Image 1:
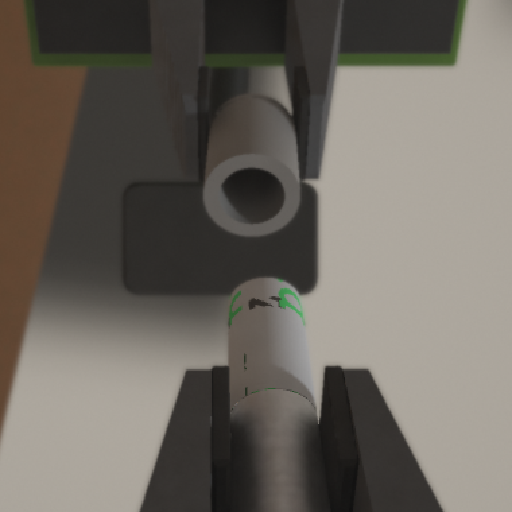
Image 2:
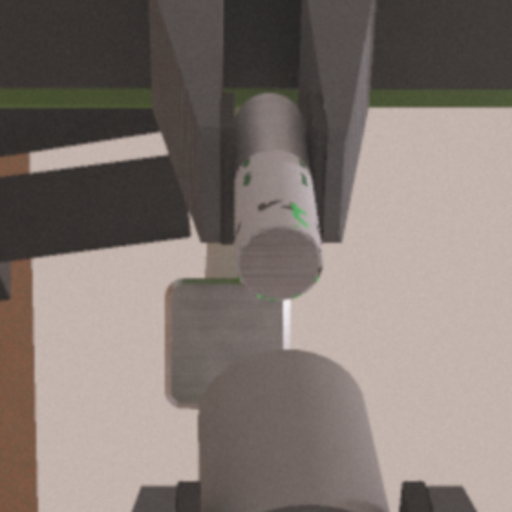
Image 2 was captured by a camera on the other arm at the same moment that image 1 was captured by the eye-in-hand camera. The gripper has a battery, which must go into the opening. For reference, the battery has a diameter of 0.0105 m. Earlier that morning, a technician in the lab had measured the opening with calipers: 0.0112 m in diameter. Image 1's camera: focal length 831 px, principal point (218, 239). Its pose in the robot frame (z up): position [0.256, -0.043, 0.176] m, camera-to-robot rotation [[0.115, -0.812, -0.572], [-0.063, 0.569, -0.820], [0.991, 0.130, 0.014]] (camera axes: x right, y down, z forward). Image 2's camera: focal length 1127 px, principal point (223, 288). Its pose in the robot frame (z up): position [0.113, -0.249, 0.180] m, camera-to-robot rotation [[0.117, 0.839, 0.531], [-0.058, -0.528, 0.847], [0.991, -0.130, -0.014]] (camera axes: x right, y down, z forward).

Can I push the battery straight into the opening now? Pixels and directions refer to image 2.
Not yet. Swing the battery's rear end 2° toward the viewer, pivoting on its tip. Shift the battery 1.9 mm to the left. Then push it straight in.
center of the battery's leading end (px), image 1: (264, 305)
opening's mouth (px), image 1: (251, 196)
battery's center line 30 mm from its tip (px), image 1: (277, 472)
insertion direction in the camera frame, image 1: [0.04, -0.57, 0.82]
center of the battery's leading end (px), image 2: (279, 265)
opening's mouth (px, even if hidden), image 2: (281, 417)
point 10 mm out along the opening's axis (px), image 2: (274, 358)
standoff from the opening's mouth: 28.8 mm
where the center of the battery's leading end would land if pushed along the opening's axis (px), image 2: (301, 416)
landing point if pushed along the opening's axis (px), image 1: (263, 197)

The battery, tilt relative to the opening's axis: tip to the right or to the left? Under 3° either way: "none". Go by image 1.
none

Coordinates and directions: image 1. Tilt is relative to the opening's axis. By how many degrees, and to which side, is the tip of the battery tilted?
2° to the left
